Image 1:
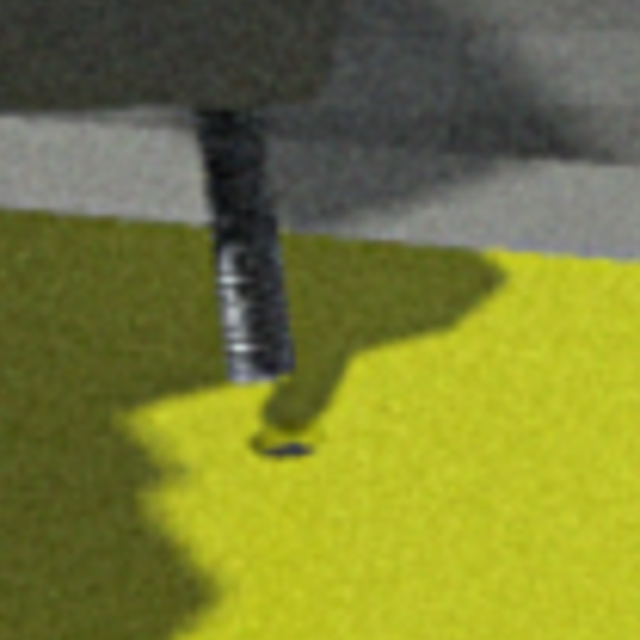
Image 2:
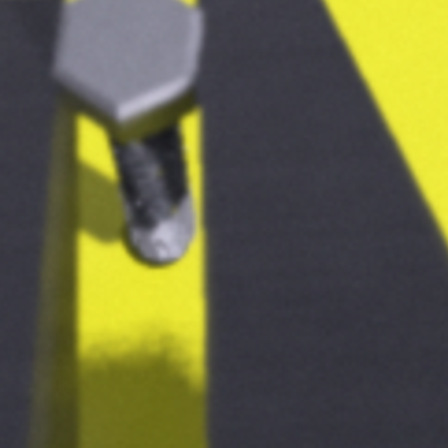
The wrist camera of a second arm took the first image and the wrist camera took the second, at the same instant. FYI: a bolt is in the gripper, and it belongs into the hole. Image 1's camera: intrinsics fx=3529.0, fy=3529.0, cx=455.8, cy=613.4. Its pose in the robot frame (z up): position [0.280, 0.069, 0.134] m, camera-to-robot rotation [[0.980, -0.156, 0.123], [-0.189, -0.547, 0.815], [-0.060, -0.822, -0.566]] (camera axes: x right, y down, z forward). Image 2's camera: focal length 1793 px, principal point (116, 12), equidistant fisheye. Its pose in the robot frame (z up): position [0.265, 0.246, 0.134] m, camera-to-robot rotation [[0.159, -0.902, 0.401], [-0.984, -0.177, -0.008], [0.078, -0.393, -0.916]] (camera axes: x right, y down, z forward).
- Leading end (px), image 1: (262, 373)
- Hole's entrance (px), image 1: (287, 439)
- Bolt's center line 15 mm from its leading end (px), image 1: (228, 117)
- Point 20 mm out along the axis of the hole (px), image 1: (254, 122)
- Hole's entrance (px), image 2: (155, 234)
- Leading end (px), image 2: (163, 229)
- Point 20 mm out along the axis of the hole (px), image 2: (194, 123)
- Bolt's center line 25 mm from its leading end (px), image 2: (131, 64)
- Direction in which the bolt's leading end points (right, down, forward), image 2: [0.08, 0.41, 0.91]
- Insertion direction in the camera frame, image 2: [-0.08, 0.39, 0.92]
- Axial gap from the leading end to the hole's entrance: 5 mm
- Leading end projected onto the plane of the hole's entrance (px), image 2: (155, 250)
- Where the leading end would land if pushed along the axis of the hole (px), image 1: (269, 443)
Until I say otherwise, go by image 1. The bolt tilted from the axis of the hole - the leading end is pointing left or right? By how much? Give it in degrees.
Right, 1°
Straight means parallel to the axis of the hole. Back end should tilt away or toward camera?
toward
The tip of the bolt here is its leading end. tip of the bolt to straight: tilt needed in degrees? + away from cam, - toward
+9°
